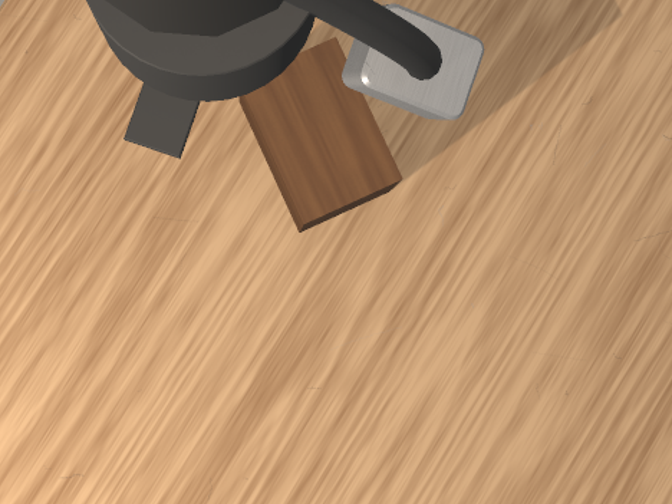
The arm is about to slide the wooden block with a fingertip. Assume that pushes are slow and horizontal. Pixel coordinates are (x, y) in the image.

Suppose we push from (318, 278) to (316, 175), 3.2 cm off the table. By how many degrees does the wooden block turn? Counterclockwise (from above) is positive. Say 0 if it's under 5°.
0
